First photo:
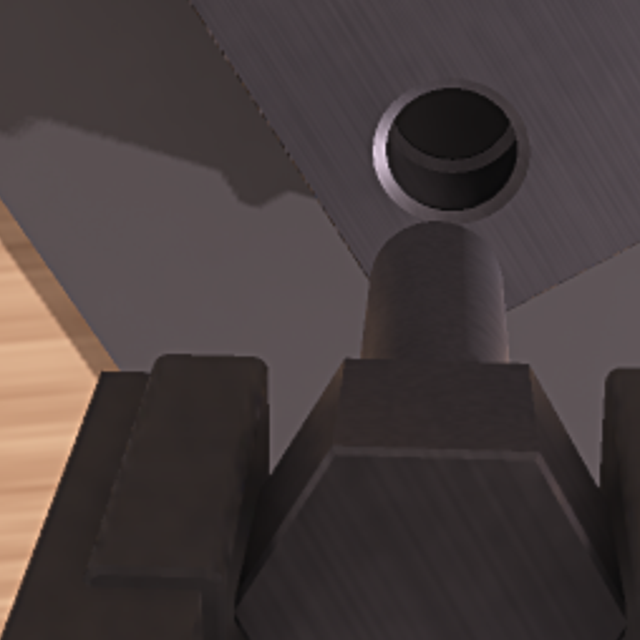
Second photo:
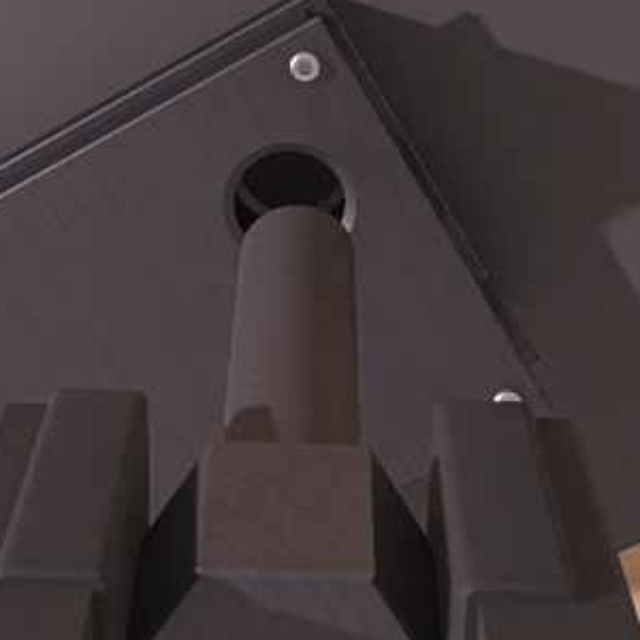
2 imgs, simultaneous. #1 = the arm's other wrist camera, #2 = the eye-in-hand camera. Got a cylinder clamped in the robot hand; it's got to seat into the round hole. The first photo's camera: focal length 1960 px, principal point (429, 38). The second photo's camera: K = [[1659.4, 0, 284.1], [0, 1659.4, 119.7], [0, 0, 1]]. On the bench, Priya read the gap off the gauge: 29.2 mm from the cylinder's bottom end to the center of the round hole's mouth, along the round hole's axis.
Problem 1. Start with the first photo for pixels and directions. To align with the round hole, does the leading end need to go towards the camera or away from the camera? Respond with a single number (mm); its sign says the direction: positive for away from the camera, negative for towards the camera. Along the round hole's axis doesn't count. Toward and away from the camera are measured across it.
-5
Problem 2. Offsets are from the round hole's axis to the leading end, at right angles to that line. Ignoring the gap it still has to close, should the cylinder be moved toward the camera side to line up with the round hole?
Yes
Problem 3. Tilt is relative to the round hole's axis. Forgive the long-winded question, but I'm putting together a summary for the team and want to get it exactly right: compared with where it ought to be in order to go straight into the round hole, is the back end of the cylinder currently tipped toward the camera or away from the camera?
Toward
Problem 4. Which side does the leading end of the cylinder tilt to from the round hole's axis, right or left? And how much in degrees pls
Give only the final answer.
0°
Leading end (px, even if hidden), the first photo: (436, 279)
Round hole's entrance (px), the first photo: (451, 152)
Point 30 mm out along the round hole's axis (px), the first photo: (450, 244)
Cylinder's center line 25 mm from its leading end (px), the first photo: (434, 353)
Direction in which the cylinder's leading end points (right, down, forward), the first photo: [0.01, -0.19, 0.98]
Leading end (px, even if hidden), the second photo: (298, 249)
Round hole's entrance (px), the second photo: (289, 205)
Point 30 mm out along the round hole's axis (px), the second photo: (286, 284)
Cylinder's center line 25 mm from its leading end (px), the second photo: (294, 348)
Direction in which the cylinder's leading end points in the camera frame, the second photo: [0.02, -0.41, 0.91]
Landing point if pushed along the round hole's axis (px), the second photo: (299, 176)
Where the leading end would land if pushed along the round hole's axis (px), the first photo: (439, 186)
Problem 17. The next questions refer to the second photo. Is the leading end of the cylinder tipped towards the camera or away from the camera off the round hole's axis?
Towards
